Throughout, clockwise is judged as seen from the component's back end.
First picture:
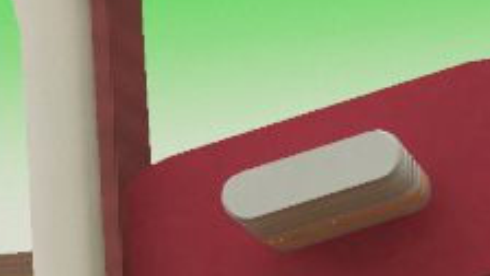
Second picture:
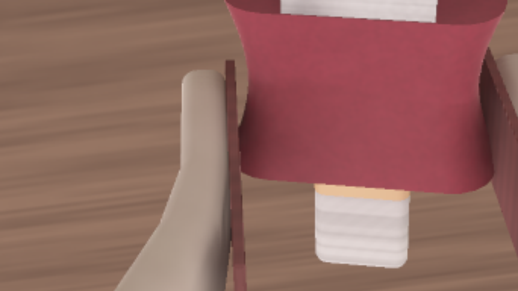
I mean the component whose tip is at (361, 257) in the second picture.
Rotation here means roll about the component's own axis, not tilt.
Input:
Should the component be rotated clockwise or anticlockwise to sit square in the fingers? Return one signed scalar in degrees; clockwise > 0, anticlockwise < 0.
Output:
-13
